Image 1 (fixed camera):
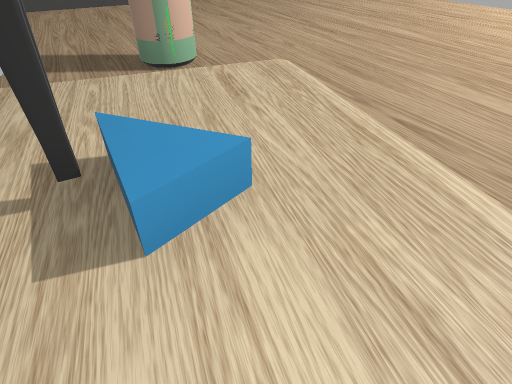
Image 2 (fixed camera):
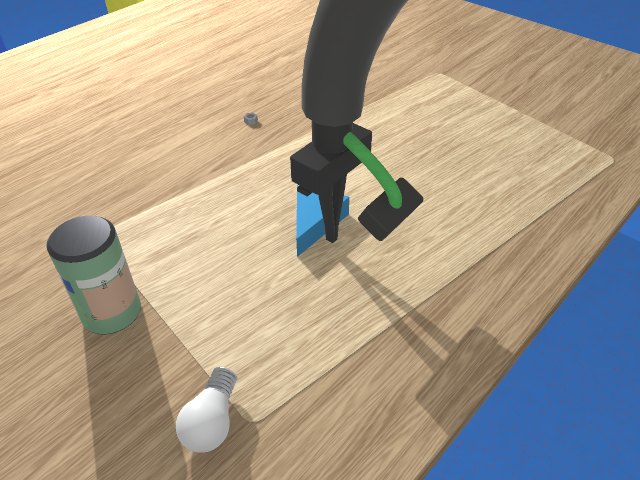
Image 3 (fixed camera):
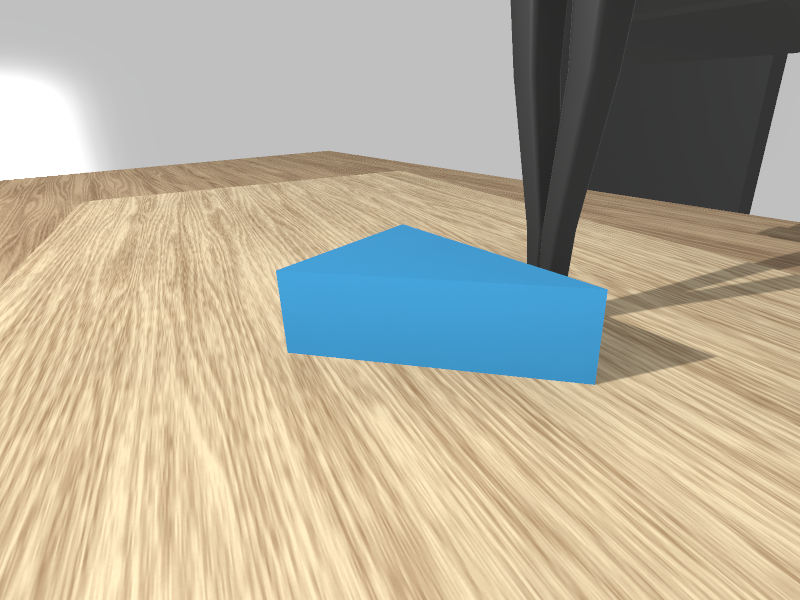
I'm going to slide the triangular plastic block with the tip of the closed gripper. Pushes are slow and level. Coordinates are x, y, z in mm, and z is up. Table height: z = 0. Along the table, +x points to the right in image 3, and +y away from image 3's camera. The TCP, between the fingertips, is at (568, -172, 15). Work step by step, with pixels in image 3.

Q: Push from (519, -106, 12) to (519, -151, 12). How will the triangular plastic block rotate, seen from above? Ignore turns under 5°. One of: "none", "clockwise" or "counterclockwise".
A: Center of mass: (417, 296)
Path: (413, 247) to (416, 277)
The line of the push goes through the center of mass.
The fingertip meets that side 56° from head-on, so it slides along it, and the force ends up right of the center of mass.
That turns it counterclockwise.
Answer: counterclockwise
